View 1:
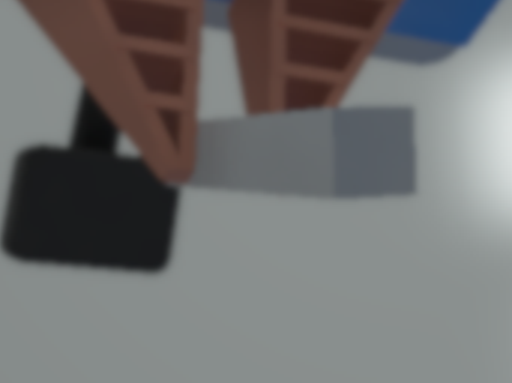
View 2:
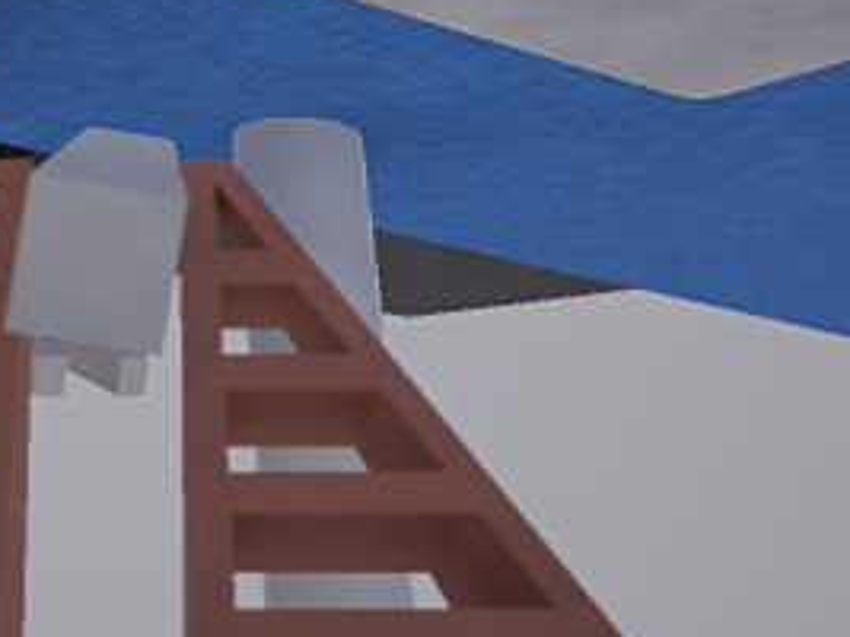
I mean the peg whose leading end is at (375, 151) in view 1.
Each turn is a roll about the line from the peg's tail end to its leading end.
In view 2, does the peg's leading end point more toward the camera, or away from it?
Away

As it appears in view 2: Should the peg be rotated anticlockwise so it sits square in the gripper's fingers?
Yes
